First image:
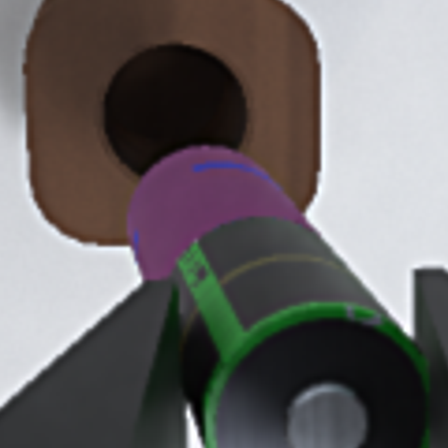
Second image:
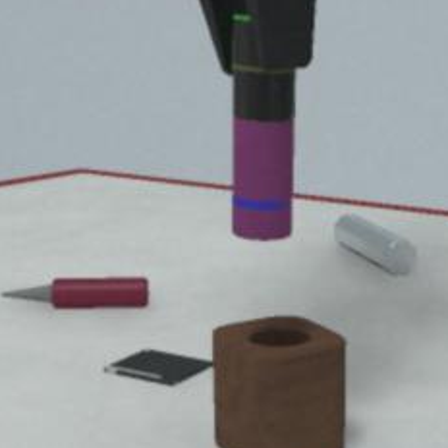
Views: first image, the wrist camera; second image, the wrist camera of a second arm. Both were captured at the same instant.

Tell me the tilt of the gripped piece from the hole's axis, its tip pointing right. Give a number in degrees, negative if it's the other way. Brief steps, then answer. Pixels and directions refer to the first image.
Tip at x=206, y=222
50 mm back along its center line: x=286, y=358
If it were straight, that would be at x=250, y=359
The difference has a component of 36.1 px right
At about 11.79 px/mm, that's 36.1 / 11.79 = 3.1 mm
Its tail end leans asin(3.1 / 50) = 4° that way, so its tip points left
So: -4
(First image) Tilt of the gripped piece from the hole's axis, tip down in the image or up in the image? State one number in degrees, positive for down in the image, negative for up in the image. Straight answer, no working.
0
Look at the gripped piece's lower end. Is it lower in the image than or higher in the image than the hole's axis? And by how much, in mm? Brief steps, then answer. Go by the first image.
Tip at x=206, y=222, hole at x=176, y=116
Gap along the axis ≈ 34.8 mm
Pushed straight in, it lands at x=187, y=165
Its miss has a component of 48.8 px down in the image
Scale that way ≈ 7.13 px/mm
Offset = 48.8 / 7.13 = 6.8 mm
So: lower, 6.8 mm
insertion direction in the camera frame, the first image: [-0.22, -0.26, 0.94]
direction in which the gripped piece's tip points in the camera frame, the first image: [-0.28, -0.26, 0.93]
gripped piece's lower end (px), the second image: x=262, y=233
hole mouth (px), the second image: x=280, y=335
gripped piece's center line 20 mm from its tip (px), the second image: x=263, y=169
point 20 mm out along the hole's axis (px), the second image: x=279, y=276
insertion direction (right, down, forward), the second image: [-0.03, 0.97, 0.26]
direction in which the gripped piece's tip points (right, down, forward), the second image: [-0.06, 0.95, 0.31]
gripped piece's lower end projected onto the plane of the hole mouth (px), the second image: x=263, y=340
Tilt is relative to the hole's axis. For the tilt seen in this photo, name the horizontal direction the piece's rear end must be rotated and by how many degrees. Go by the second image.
Left, 2°
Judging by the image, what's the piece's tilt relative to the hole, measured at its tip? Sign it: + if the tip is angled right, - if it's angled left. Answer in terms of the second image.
-2°
